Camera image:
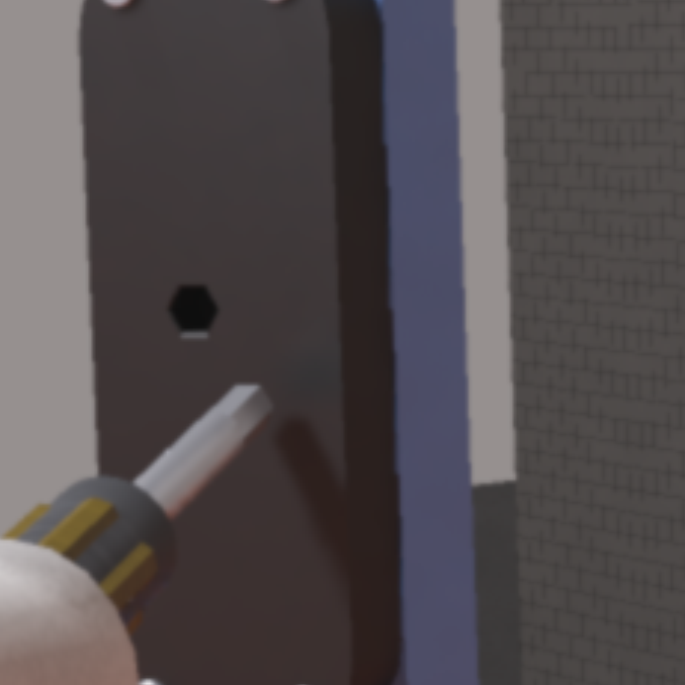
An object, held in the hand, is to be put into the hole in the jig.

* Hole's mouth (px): (192, 310)
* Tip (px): (251, 406)
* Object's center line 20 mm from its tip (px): (185, 469)
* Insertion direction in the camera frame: [0.45, -0.11, 0.89]
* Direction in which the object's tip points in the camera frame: [0.34, -0.31, 0.89]
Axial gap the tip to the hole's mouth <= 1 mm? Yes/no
No
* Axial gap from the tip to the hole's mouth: 5.7 mm
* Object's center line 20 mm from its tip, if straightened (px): (163, 429)
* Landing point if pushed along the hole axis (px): (275, 399)
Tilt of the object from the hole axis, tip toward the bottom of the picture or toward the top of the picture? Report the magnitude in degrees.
13° up
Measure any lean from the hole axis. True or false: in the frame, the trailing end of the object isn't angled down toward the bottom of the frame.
False
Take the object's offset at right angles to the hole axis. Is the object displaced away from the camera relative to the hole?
No
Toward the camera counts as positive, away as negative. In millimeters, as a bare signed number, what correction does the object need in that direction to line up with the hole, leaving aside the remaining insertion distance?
-7.1
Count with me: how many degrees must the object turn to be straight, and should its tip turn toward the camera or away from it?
3 degrees, toward the camera.
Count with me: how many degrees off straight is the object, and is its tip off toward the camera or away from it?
3 degrees, away from the camera.
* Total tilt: 13°
